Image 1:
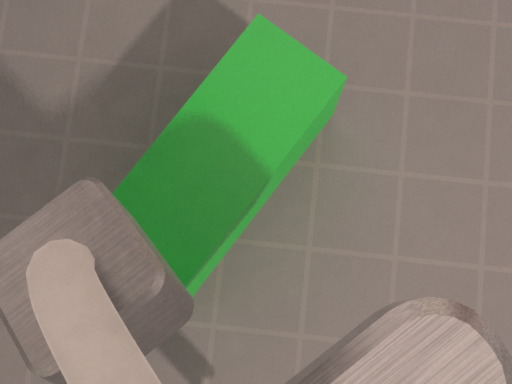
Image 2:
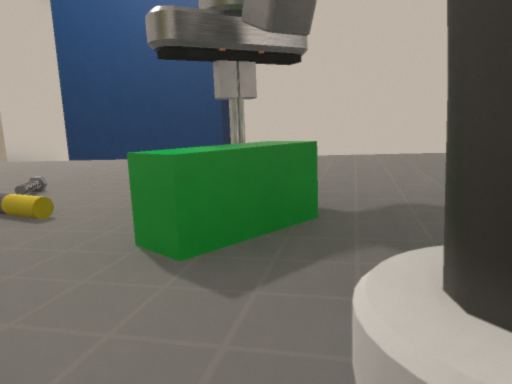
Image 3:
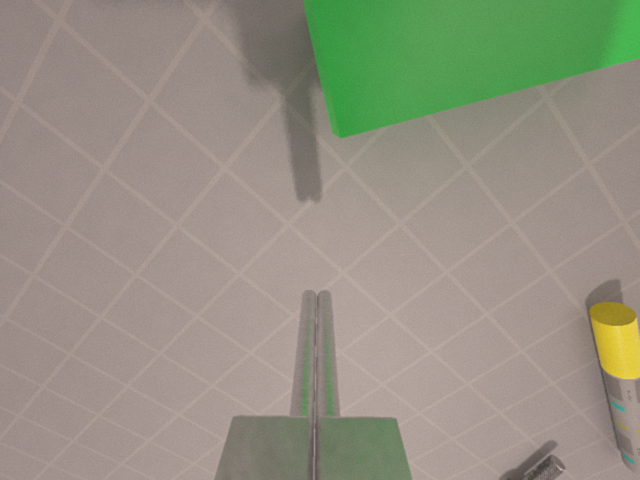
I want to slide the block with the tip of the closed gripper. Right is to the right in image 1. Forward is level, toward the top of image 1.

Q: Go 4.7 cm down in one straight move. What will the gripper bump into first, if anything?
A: The table
